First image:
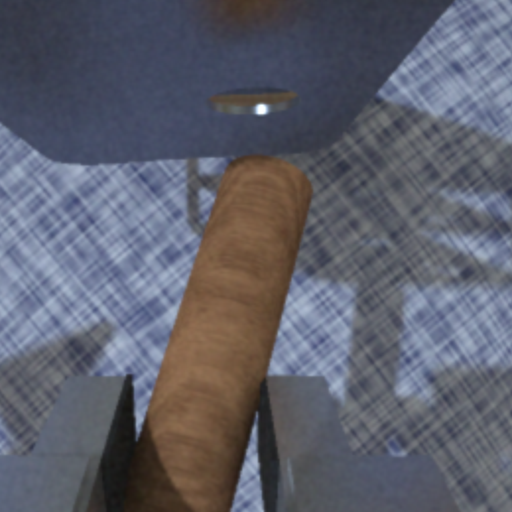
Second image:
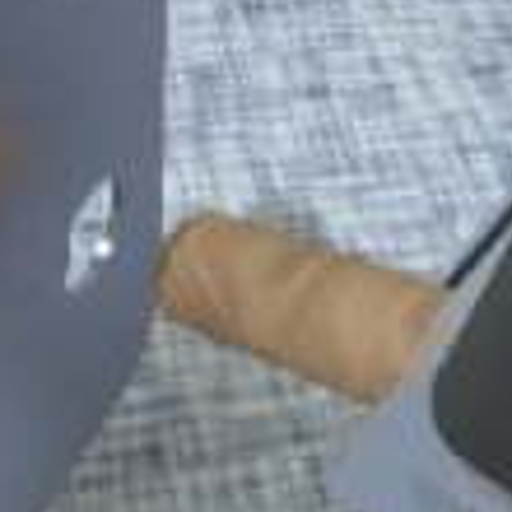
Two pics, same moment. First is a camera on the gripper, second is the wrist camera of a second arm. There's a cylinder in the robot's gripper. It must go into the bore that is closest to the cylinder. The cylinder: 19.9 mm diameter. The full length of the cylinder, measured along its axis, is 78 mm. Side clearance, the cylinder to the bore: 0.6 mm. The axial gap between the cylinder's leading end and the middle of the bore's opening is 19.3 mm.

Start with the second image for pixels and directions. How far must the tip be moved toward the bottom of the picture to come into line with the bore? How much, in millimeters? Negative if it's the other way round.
1.8
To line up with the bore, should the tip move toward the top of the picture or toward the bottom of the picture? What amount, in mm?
Down, 1.8 mm
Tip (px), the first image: (268, 184)
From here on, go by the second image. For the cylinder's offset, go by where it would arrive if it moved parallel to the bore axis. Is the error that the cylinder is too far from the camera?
Yes
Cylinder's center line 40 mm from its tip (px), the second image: (376, 335)
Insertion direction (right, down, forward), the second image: [-0.88, -0.36, 0.30]
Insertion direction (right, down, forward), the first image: [-0.05, -0.98, -0.19]
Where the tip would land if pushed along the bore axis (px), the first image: (263, 101)
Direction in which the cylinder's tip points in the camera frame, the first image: [0.26, -0.93, 0.27]
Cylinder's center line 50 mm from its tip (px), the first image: (207, 393)
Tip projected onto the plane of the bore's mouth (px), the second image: (99, 227)
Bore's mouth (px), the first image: (253, 101)
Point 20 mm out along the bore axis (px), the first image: (258, 187)
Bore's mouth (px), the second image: (92, 235)
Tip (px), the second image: (201, 269)
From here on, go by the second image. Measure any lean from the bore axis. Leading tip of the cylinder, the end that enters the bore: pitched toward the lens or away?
Away
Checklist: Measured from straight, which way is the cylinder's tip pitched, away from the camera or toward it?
The tip is pitched 32.0° away from the camera.
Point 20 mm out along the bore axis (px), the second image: (199, 279)
